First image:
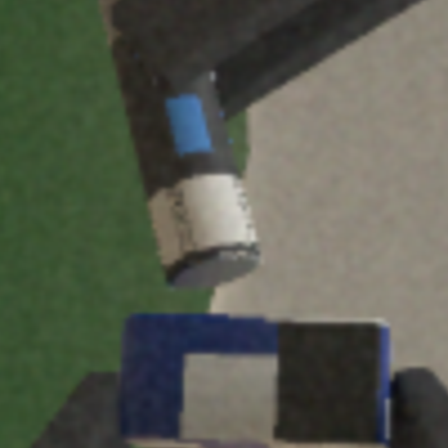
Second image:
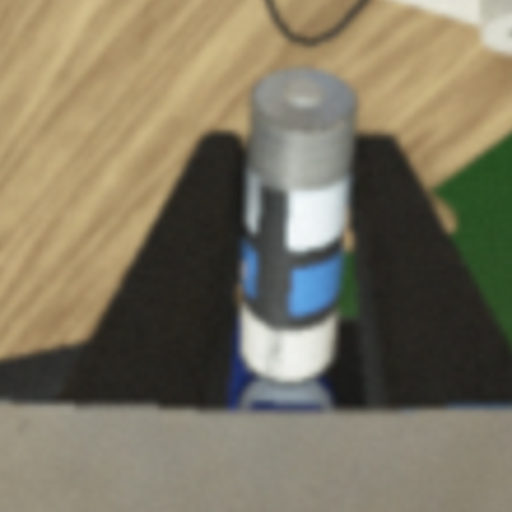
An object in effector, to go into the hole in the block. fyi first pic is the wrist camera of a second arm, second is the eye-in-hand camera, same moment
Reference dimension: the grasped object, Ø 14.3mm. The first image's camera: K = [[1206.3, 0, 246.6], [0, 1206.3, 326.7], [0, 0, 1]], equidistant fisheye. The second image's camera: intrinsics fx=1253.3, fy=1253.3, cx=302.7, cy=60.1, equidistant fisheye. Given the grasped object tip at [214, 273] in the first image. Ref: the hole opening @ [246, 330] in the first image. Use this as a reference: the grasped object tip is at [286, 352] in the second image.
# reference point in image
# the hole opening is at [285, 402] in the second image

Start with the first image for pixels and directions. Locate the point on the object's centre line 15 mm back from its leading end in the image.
[191, 180]
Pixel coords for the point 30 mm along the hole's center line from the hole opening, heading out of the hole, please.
[256, 132]
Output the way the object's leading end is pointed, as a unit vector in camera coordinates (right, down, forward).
[0.25, 0.94, -0.25]
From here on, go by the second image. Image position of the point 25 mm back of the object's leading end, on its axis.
[294, 236]
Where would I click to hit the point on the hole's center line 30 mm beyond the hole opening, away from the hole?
[284, 322]
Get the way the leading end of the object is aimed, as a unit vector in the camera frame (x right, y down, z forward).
[-0.05, 0.82, 0.58]
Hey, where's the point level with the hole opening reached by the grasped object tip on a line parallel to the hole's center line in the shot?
[286, 373]
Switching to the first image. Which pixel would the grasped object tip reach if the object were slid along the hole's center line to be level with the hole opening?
[212, 330]
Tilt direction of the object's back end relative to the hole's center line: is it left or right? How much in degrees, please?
16.7° left
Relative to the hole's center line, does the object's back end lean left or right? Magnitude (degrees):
16.7° left
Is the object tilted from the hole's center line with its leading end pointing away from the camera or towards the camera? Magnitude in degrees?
5.3° towards
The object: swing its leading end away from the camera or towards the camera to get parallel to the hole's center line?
away
